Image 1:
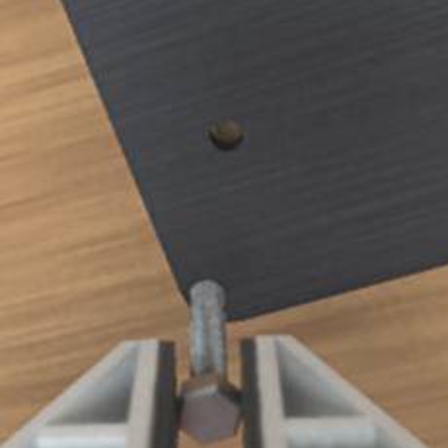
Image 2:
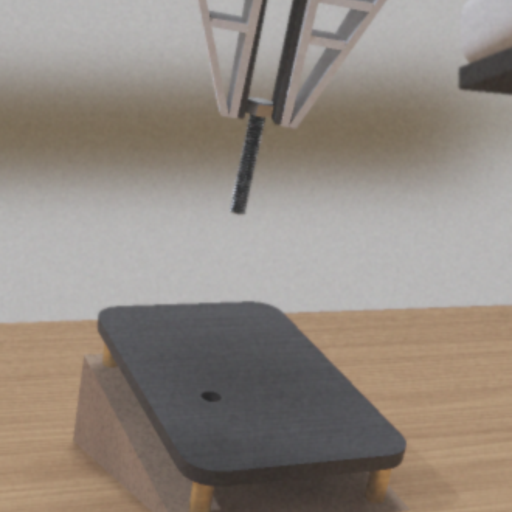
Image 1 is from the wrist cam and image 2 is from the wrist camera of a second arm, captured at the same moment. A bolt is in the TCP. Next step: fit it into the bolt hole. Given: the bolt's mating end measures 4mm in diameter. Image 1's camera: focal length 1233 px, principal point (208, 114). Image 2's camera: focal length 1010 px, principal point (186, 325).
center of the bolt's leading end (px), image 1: (207, 295)
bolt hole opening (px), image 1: (226, 136)
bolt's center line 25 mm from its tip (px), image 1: (209, 414)
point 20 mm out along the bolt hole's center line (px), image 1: (219, 192)
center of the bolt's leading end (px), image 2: (237, 212)
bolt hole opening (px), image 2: (211, 396)
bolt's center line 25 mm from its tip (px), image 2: (260, 103)
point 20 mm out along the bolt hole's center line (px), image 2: (221, 323)
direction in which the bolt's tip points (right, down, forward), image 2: [-0.18, 0.91, 0.37]
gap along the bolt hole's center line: 48.1 mm
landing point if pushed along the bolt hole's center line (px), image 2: (211, 396)
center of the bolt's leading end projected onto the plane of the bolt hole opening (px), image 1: (226, 135)
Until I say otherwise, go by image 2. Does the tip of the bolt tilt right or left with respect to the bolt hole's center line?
left
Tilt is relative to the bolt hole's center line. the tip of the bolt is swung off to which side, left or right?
left
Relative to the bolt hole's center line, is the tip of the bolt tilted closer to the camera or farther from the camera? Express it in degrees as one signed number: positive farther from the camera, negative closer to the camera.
-3
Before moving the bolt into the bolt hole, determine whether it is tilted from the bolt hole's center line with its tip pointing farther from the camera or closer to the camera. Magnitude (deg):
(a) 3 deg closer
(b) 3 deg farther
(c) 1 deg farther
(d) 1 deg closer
a
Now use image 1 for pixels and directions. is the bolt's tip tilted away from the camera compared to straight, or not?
yes
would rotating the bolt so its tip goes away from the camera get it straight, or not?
no
